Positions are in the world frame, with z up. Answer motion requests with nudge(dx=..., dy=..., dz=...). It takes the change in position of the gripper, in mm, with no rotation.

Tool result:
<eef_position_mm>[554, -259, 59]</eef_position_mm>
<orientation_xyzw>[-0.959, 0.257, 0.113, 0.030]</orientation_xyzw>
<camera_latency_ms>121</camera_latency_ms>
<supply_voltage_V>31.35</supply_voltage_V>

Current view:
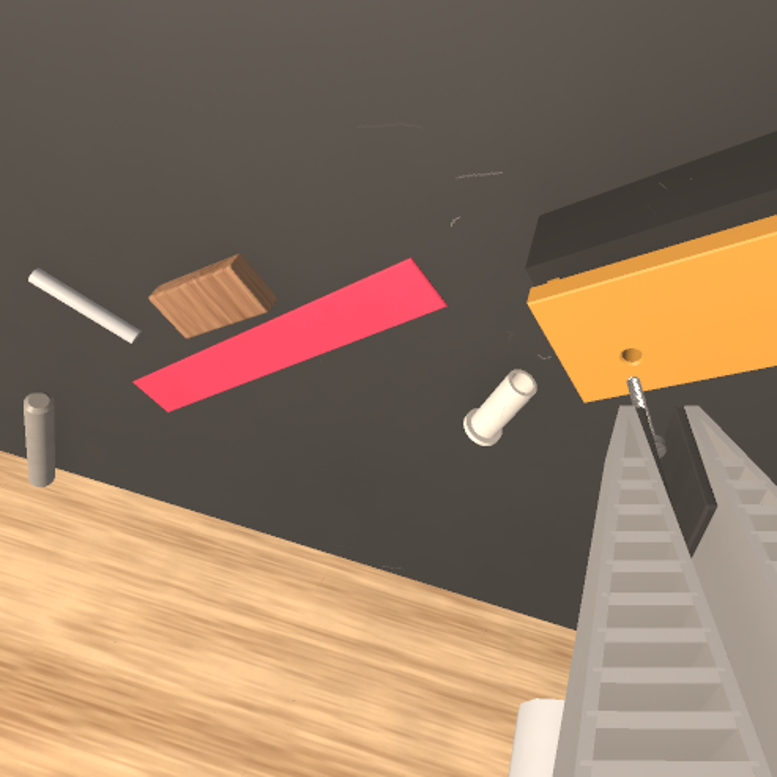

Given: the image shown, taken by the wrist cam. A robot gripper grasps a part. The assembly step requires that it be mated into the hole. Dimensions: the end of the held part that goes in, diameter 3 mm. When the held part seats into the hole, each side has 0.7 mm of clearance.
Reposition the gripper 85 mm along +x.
nudge(dx=85, dy=0, dz=0)

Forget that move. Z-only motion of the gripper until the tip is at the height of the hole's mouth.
nudge(dx=0, dy=0, dz=-7)
